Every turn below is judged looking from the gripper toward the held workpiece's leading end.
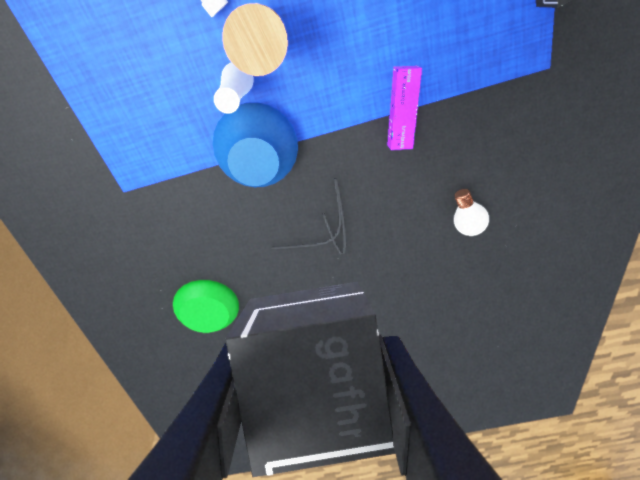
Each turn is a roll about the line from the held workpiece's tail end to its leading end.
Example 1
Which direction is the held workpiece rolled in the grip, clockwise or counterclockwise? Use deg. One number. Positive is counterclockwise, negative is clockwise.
+9
